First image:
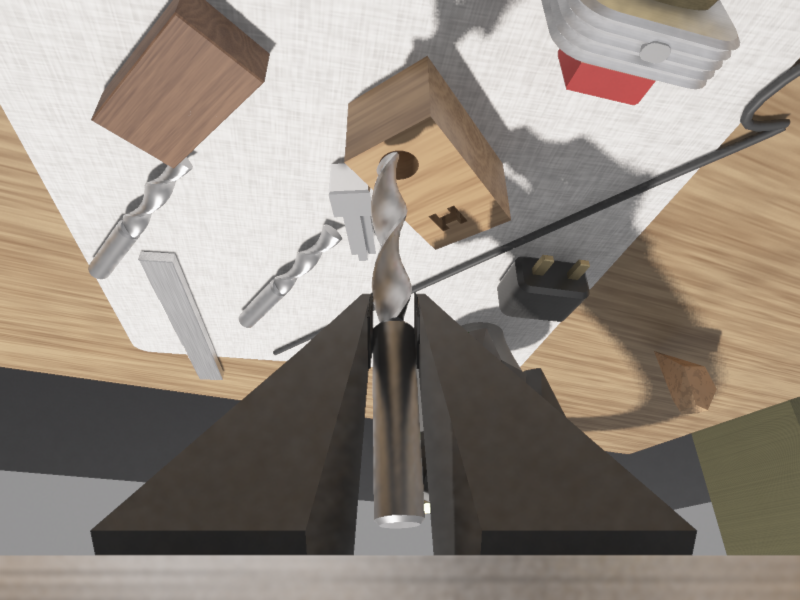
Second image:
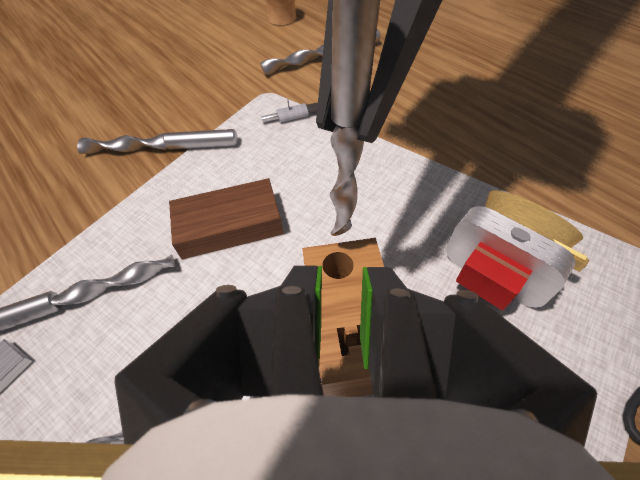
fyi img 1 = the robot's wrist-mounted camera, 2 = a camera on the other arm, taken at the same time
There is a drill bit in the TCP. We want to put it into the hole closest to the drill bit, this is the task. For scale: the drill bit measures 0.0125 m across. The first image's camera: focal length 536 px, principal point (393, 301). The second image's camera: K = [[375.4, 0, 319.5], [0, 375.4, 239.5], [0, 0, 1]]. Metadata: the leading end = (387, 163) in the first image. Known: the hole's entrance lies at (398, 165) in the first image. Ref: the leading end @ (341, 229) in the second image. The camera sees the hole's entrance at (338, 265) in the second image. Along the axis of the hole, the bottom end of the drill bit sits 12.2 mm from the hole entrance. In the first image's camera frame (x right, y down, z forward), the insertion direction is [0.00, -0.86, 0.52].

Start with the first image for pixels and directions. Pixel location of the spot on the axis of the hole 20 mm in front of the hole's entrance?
(399, 204)
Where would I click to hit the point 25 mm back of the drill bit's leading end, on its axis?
(389, 218)
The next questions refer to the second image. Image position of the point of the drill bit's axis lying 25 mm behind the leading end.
(343, 196)
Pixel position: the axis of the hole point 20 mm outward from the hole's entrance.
(338, 242)
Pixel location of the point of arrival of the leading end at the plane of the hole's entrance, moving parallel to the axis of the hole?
(340, 243)
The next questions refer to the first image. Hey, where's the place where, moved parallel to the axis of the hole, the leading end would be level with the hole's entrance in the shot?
(387, 140)
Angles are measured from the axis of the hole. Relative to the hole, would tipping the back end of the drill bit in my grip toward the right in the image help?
No
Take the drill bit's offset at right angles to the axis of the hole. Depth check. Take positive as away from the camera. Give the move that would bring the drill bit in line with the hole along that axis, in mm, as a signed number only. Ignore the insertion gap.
+12.9
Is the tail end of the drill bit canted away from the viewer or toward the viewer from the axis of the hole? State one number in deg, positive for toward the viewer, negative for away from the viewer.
-0.1
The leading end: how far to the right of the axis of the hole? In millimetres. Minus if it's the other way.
-4.2
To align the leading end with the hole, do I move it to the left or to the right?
Right
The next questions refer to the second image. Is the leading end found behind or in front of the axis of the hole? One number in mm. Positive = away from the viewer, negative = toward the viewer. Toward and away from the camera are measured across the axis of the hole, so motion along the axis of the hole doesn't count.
13.5
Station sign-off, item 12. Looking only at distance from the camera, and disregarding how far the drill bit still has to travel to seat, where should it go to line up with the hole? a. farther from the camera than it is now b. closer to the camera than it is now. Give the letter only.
b
